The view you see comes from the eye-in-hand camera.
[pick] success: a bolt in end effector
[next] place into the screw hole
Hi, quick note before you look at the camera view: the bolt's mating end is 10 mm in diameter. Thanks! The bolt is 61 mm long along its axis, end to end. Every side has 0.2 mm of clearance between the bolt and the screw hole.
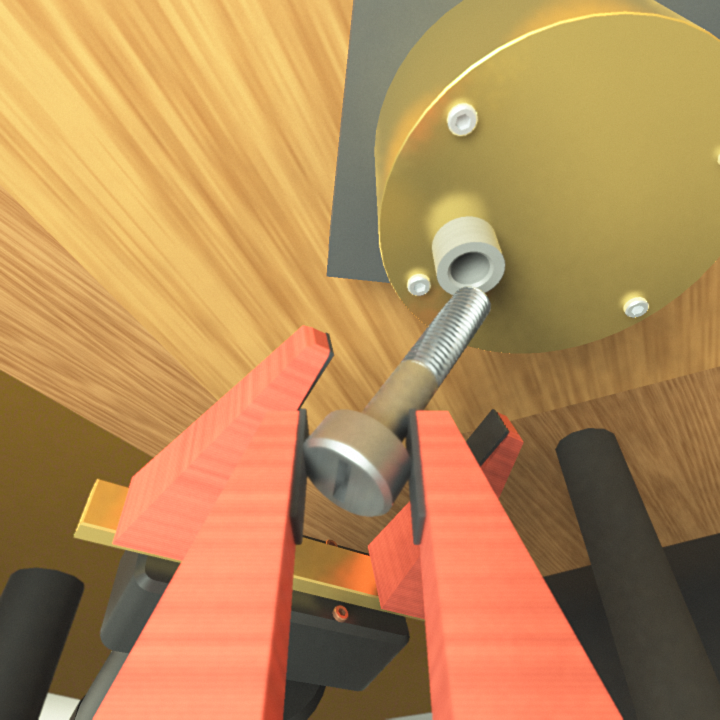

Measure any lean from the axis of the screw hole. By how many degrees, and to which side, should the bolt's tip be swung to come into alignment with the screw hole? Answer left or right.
28 degrees, left
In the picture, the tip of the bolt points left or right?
right
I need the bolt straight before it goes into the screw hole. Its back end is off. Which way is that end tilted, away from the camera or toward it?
Toward the camera.
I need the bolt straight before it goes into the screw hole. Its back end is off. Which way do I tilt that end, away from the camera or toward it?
Away from the camera.
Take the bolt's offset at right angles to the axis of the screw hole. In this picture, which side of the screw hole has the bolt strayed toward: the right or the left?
It has strayed toward the left.
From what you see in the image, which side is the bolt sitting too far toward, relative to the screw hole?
The left
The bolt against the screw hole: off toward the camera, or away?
away
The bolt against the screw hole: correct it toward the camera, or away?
toward the camera
